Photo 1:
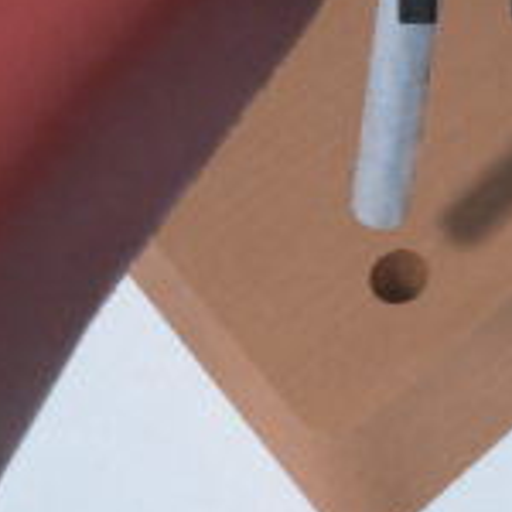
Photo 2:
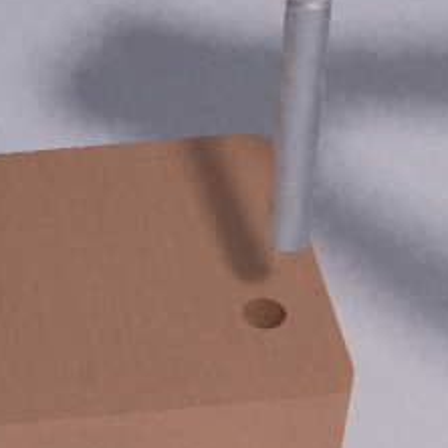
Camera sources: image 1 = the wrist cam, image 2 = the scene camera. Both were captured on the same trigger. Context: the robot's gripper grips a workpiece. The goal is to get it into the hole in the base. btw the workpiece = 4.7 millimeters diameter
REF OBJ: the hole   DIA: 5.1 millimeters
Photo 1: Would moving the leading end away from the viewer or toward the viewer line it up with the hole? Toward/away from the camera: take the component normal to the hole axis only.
Away
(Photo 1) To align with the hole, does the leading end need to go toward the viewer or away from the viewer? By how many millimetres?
Away, 1.7 mm
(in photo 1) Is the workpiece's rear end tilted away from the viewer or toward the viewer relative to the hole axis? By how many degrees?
Away, 4°
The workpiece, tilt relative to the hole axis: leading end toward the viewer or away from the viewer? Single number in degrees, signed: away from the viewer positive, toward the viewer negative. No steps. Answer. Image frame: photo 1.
-4
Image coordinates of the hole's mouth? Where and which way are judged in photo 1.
(399,276)
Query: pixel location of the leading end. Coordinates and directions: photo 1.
(379,209)
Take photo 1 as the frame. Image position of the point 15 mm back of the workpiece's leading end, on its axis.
(400,67)
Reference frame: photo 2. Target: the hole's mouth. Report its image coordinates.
(263,313)
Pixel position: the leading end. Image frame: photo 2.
(286,245)
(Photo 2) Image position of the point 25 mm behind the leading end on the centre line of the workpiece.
(306,30)
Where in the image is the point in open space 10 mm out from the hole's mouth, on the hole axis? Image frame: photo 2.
(271,249)
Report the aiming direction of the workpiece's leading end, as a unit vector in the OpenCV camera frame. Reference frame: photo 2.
[0.01, 0.88, 0.47]
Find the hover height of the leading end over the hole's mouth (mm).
11.4 mm
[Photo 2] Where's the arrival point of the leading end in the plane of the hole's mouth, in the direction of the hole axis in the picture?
(277,318)
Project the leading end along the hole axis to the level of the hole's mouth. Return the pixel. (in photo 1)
(399,294)
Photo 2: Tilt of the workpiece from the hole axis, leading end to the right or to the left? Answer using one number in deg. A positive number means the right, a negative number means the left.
2
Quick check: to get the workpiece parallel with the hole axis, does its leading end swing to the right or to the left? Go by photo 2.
Left
